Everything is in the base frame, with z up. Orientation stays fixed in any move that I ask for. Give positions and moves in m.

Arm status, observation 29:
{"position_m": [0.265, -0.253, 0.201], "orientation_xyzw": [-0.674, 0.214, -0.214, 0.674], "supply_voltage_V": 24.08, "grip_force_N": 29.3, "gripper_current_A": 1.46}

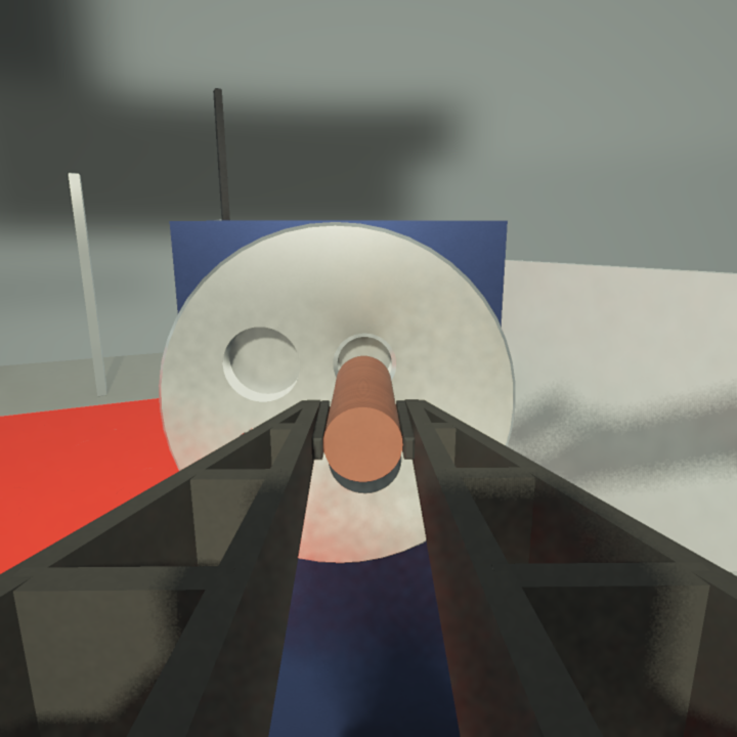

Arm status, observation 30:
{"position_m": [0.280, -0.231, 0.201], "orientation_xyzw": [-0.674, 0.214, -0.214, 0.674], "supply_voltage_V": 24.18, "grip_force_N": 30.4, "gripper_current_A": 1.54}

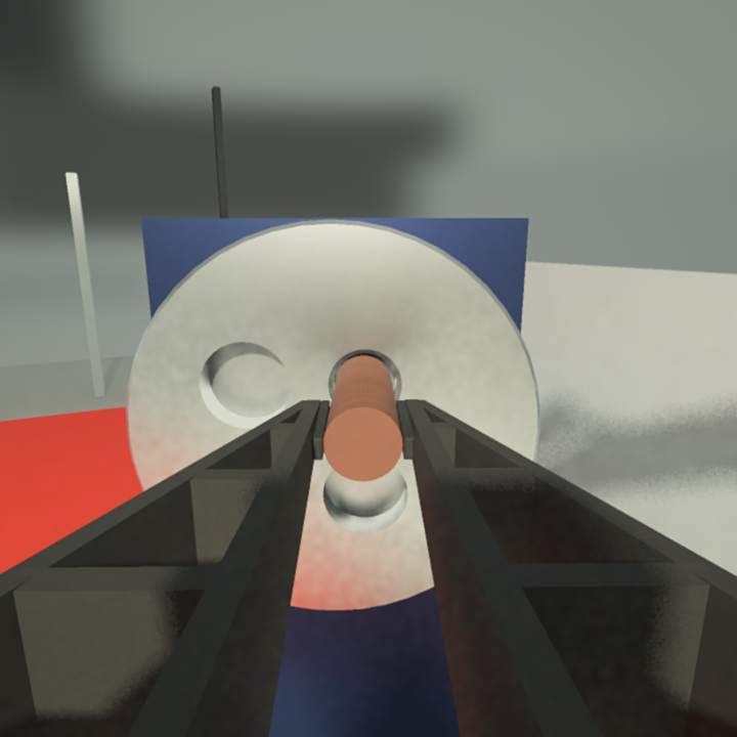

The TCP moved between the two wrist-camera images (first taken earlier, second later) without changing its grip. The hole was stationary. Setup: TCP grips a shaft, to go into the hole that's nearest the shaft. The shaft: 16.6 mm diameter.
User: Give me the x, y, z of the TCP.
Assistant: [0.280, -0.231, 0.201]

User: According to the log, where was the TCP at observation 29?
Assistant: [0.265, -0.253, 0.201]
